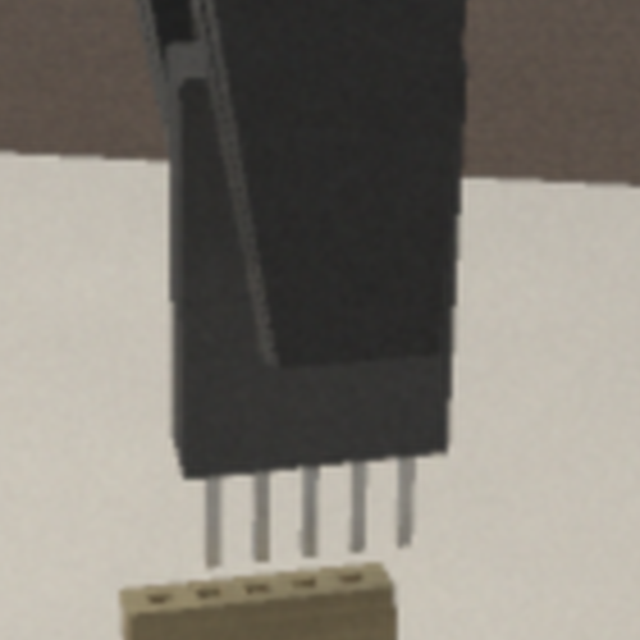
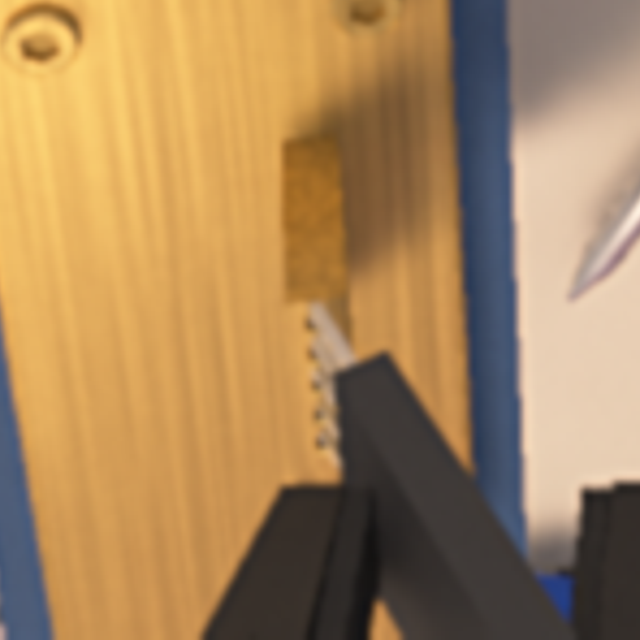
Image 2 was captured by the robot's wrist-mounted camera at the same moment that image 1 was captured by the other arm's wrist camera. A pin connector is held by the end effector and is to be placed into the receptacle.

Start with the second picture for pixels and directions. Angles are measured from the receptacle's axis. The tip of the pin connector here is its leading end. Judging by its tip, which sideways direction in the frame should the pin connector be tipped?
Right
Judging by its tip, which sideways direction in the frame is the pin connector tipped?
Left
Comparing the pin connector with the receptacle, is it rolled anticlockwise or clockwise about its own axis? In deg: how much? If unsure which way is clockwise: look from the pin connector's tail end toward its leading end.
0°
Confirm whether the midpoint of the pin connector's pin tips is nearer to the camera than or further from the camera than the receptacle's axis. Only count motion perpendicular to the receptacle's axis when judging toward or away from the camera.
Nearer
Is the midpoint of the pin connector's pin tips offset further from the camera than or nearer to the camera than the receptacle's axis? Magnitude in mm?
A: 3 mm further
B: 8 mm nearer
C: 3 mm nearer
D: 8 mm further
C
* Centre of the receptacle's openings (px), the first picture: (257, 587)
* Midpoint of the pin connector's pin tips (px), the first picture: (308, 552)
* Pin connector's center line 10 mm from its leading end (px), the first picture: (311, 403)
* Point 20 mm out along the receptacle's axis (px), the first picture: (236, 218)
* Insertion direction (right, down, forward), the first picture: [0.00, 0.93, 0.37]
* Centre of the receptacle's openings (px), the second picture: (322, 385)
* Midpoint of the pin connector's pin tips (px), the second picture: (319, 370)
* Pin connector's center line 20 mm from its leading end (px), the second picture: (457, 595)
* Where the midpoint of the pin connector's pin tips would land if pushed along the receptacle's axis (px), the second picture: (319, 352)
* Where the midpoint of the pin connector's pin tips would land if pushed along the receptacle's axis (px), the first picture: (310, 581)
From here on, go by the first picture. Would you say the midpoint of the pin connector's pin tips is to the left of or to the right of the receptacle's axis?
Right
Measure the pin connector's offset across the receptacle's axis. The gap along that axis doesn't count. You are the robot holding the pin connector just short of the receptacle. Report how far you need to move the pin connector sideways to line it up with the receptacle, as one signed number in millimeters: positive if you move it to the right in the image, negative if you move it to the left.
-3 mm
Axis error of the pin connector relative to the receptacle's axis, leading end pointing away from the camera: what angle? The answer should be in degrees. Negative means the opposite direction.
20
